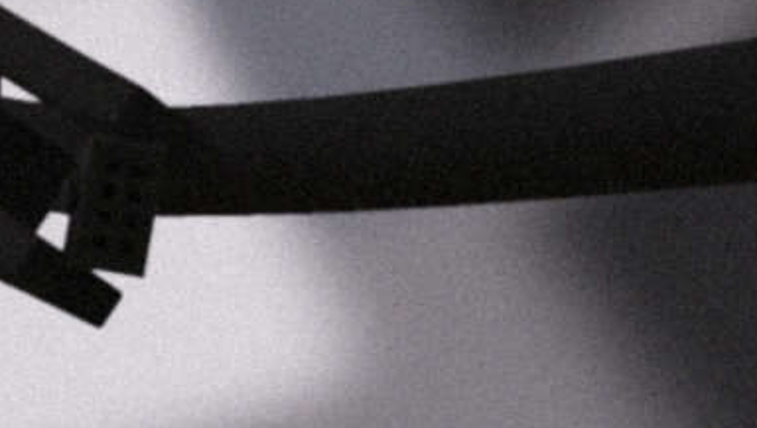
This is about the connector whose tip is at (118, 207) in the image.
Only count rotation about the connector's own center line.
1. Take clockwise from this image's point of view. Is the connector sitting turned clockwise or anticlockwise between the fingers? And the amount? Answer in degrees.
Anticlockwise, 24°
